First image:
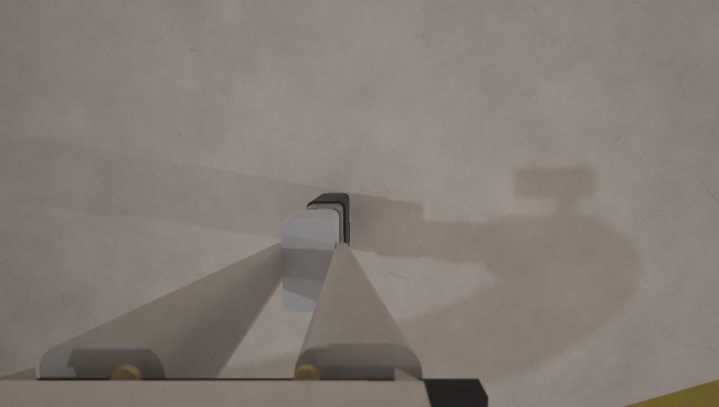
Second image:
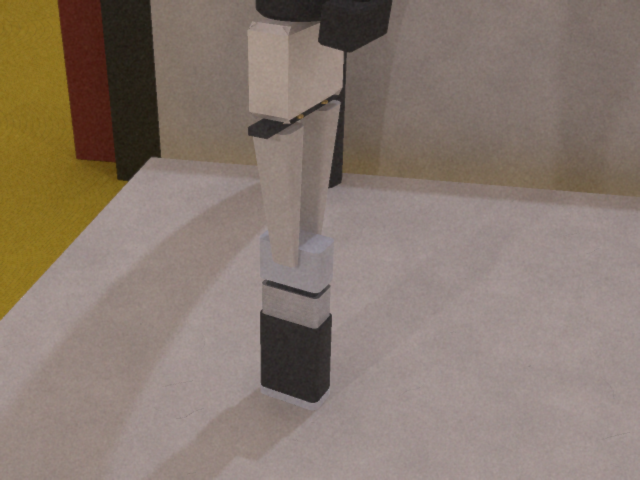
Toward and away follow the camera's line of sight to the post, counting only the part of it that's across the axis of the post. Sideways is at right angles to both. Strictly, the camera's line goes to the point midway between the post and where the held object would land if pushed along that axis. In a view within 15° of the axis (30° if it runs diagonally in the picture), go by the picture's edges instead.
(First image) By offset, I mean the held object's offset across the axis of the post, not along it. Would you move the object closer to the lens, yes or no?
Yes
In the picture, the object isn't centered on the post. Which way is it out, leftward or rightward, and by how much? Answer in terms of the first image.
Leftward, 1 mm
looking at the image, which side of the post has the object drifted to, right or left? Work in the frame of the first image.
left
